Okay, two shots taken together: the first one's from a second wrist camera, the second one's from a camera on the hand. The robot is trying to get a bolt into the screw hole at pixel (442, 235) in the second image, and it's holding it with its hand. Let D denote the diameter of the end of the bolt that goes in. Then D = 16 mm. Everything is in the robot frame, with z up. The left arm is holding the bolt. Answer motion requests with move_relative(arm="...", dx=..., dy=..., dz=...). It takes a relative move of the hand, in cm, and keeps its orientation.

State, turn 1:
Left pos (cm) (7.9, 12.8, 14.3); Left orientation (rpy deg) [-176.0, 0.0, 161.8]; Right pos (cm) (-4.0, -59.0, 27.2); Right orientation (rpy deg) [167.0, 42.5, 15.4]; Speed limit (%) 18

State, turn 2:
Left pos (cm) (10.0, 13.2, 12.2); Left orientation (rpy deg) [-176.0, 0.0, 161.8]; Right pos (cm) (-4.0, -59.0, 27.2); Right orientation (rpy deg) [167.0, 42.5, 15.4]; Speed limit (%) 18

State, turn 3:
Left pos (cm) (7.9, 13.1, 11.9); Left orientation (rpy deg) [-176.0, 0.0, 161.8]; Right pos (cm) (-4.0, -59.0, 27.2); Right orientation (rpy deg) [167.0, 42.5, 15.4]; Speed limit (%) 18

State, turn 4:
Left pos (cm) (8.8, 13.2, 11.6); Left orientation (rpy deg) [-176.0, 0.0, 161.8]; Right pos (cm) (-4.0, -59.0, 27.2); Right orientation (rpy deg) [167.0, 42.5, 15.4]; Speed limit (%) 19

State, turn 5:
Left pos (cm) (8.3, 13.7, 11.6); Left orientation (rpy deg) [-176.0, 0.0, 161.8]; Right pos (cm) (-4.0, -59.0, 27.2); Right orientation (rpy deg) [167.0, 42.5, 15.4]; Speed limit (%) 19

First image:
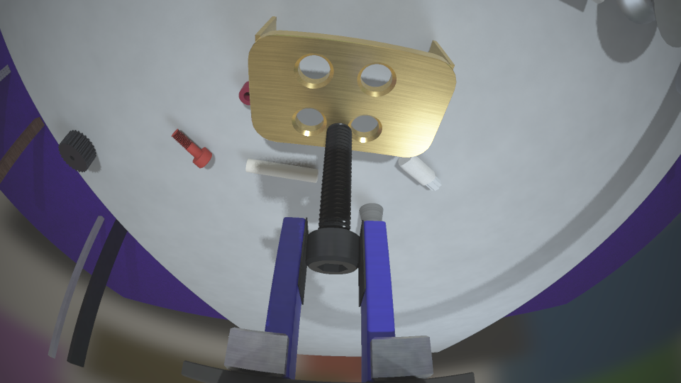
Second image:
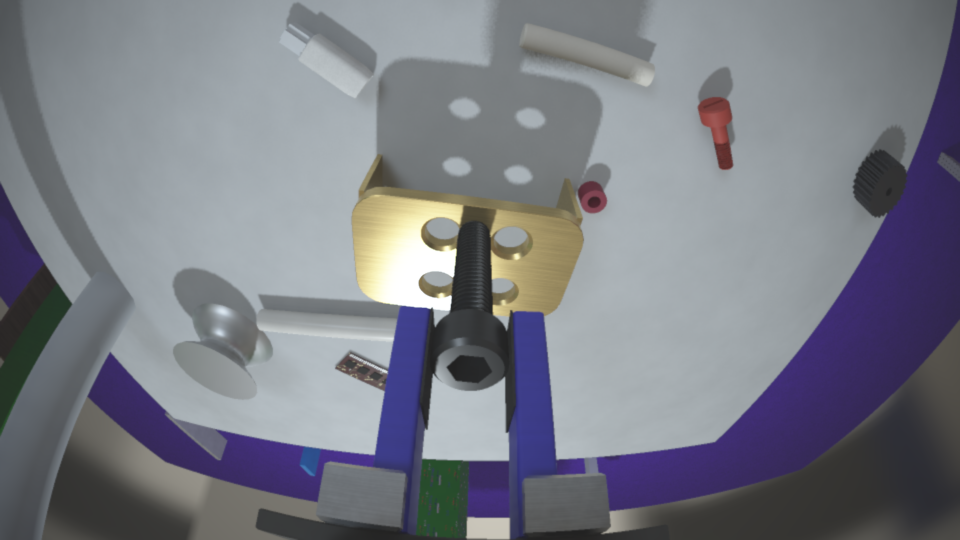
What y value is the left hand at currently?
13.7
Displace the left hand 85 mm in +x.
move_relative(arm="left", dx=8.5, dy=0.0, dz=0.0)
